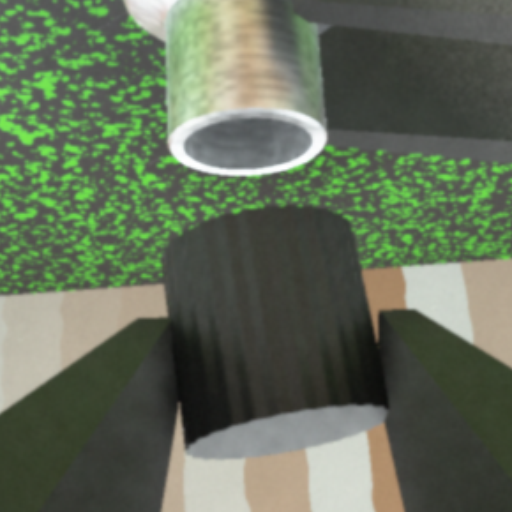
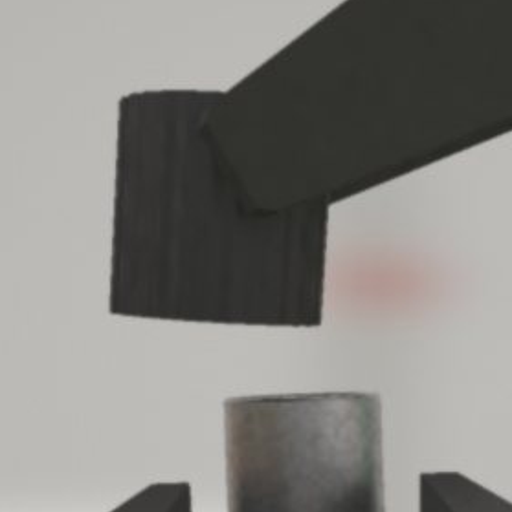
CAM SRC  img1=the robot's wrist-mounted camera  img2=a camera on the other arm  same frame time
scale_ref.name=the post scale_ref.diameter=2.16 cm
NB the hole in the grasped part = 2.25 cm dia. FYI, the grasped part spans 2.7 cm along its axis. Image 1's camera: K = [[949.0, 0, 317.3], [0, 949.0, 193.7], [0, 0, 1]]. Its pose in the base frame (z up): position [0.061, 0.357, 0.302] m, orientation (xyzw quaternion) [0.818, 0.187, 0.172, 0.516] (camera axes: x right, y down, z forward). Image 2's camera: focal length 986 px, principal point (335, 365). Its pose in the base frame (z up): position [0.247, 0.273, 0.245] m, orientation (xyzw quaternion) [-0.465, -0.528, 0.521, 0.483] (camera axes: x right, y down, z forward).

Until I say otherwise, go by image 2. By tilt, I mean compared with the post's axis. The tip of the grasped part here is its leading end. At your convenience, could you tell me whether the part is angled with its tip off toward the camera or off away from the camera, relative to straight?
Away

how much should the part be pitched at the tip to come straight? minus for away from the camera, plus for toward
+5°

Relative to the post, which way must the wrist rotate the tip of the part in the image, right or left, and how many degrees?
Right, 5 degrees

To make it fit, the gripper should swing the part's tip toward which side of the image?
Right

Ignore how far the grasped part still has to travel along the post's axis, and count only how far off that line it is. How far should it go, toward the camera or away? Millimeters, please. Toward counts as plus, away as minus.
-3.8 mm

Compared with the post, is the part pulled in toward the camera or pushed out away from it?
Pulled in
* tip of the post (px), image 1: (248, 145)
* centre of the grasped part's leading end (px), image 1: (257, 246)
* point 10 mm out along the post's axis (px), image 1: (252, 215)
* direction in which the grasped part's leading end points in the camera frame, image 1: [-0.19, -0.90, 0.40]
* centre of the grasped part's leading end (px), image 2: (216, 318)
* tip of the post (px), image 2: (302, 395)
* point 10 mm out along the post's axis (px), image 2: (299, 322)
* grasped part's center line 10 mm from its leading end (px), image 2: (220, 243)
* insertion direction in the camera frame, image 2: [0.04, 1.00, 0.00]
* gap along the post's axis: 10.7 mm
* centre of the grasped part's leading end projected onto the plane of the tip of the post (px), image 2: (219, 399)
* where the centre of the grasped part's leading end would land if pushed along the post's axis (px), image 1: (253, 177)

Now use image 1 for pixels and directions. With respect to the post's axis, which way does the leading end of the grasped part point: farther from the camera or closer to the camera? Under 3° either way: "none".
farther

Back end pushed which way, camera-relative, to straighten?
Away from the camera.

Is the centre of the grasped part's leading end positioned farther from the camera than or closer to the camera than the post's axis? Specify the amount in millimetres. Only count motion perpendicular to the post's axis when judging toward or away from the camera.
11.7 mm farther

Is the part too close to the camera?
No.

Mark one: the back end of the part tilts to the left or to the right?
right

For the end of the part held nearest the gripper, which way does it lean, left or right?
right
